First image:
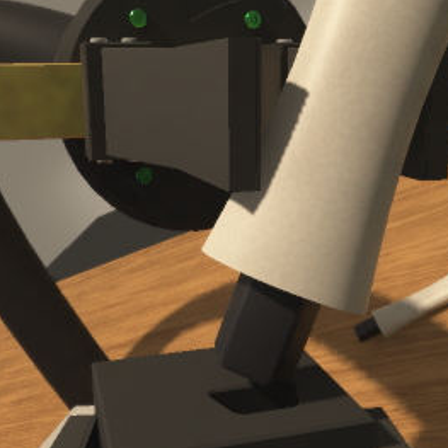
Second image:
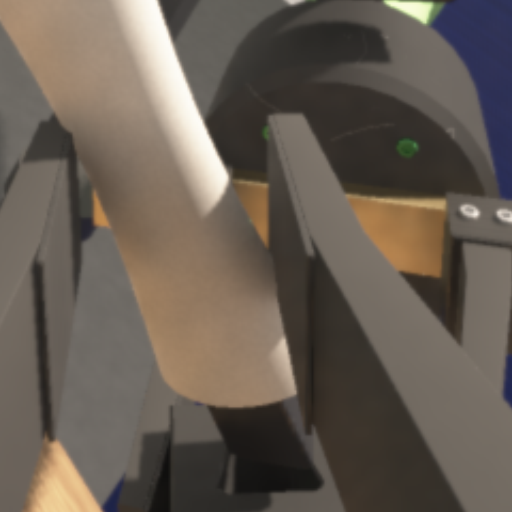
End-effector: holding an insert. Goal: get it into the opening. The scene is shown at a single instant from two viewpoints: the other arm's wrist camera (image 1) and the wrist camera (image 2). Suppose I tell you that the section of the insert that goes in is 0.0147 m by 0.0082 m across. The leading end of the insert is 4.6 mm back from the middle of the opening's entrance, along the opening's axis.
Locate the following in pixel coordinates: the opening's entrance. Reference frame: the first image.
(259, 396)
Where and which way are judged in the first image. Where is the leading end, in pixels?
(247, 371)
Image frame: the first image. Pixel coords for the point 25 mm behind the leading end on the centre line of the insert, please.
(300, 231)
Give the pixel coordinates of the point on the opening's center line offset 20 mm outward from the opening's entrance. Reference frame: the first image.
(259, 283)
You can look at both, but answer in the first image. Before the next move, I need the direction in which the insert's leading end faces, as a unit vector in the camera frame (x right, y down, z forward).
[-0.34, 0.93, 0.11]
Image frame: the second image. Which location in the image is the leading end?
(280, 441)
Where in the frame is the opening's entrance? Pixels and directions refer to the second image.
(267, 463)
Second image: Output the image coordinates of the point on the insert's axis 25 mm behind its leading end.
(218, 311)
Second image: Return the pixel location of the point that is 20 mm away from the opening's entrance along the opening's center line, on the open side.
(267, 352)
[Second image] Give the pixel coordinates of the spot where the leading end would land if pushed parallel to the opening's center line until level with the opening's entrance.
(280, 466)
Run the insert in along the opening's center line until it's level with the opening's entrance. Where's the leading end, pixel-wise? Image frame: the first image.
(247, 396)
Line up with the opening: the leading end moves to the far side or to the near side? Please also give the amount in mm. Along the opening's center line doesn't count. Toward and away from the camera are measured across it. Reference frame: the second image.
far side, 0.4 mm
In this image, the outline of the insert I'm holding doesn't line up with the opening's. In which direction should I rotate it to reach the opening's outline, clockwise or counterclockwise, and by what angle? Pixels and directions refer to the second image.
Counterclockwise, 29°.
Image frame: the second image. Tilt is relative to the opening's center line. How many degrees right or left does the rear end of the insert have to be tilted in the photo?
21° right.
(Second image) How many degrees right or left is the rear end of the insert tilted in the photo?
21° left.
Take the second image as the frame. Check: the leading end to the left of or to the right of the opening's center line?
right
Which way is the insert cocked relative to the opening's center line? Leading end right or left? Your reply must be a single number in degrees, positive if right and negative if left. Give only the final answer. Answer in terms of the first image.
-21
